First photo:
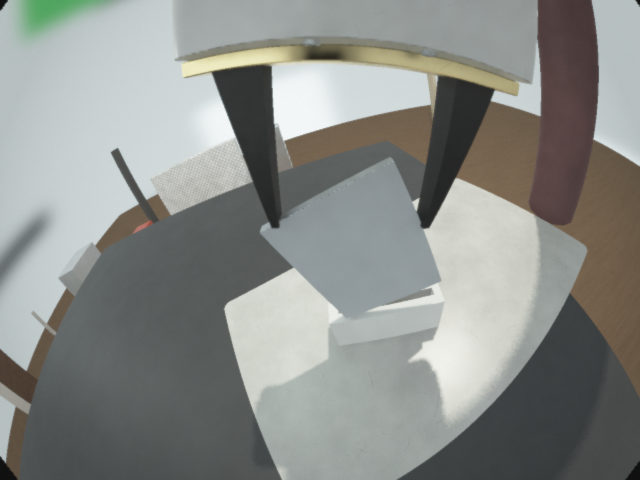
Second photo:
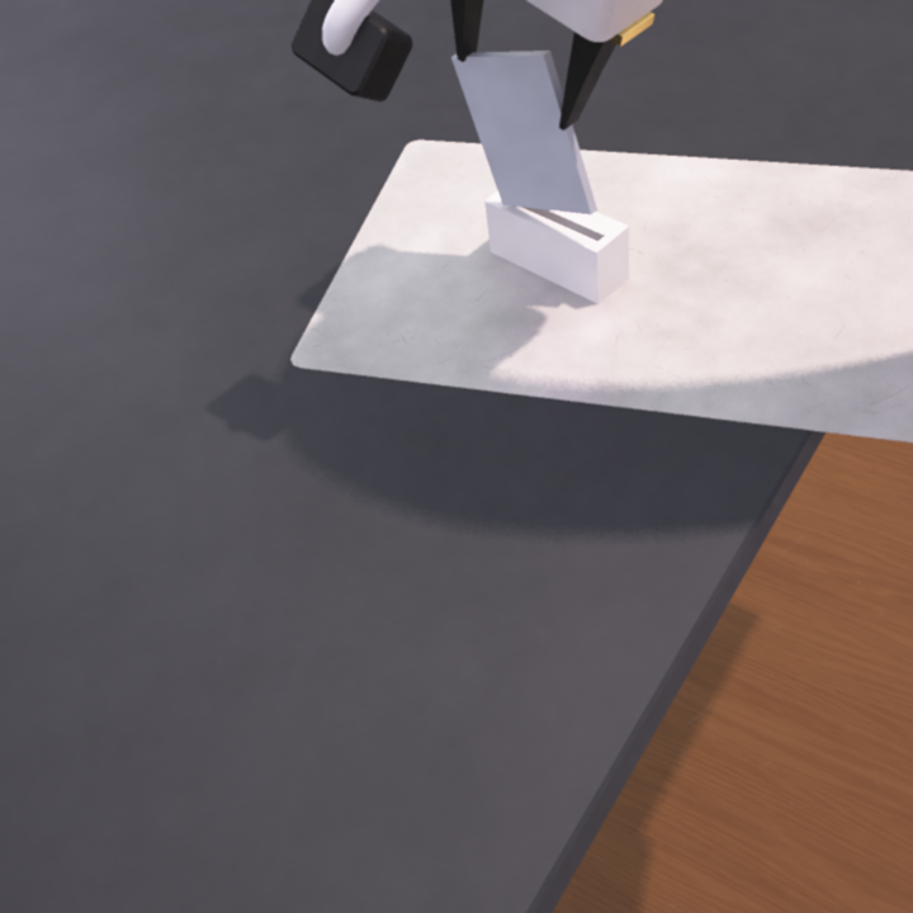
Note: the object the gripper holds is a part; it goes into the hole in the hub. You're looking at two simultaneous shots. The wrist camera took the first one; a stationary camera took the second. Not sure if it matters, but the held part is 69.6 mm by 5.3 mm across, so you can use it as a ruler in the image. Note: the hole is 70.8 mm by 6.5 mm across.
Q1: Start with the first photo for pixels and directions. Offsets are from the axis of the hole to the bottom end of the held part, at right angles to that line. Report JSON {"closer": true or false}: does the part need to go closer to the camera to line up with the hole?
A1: {"closer": false}
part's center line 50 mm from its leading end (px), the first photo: (360, 252)
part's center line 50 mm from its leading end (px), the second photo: (521, 125)
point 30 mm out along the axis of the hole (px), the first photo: (383, 274)
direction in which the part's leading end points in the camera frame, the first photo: [0.53, 0.67, 0.53]
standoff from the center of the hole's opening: 11.4 mm
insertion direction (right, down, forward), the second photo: [0.11, 0.67, 0.73]
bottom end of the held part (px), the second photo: (548, 207)
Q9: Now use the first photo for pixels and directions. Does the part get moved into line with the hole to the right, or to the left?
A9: left
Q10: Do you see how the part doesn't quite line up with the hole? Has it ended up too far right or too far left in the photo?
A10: It's ended up too far right.
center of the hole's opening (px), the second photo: (552, 216)
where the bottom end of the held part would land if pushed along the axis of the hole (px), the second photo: (549, 224)
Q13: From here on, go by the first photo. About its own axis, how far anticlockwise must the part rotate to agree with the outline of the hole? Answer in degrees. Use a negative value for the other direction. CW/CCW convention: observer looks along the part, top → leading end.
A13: 0
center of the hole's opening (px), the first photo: (386, 301)
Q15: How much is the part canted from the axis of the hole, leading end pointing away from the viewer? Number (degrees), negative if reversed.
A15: 2
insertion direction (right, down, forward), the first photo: [0.25, 0.76, 0.60]
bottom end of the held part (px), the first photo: (392, 298)
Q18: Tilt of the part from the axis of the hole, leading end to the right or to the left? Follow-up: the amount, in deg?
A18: right, 17°
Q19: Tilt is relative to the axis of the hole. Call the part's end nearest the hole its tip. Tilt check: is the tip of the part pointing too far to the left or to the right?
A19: right
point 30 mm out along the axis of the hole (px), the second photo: (549, 171)
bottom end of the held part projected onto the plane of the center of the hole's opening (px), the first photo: (392, 307)
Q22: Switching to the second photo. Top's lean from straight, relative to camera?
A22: 12° away from the camera.
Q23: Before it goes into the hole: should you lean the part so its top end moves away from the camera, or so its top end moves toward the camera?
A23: toward
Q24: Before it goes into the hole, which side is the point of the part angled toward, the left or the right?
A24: It's angled toward the right.
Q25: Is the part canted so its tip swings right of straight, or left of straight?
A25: Right
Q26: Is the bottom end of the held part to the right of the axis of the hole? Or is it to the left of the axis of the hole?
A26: left
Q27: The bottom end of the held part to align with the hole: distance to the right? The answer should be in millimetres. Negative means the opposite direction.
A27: 1.9
